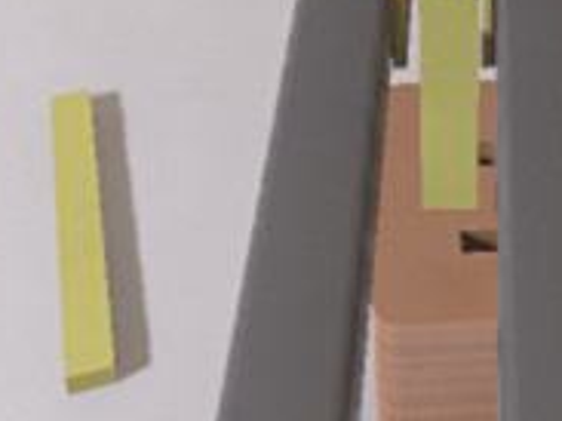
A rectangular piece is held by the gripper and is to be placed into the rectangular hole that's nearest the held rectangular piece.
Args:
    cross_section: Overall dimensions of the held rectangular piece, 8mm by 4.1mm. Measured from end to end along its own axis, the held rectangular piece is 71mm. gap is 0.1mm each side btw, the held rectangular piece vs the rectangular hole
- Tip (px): [450, 197]
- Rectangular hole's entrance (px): [488, 239]
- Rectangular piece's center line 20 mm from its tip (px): [449, 104]
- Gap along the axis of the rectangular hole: 8 mm
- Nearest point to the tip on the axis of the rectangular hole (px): [488, 196]
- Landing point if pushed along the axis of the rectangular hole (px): [450, 239]
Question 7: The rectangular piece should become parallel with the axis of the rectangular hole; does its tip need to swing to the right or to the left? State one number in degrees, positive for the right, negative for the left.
0
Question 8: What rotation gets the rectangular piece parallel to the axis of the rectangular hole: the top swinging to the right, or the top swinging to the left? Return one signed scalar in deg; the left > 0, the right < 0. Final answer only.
0
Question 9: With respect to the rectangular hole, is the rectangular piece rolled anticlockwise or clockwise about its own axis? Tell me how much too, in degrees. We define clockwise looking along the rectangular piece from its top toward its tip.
Clockwise, 3°
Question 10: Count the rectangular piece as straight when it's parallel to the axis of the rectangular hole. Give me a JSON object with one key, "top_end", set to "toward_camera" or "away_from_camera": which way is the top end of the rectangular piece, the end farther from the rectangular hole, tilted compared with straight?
{"top_end": "toward_camera"}
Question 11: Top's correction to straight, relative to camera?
7° away from the camera.
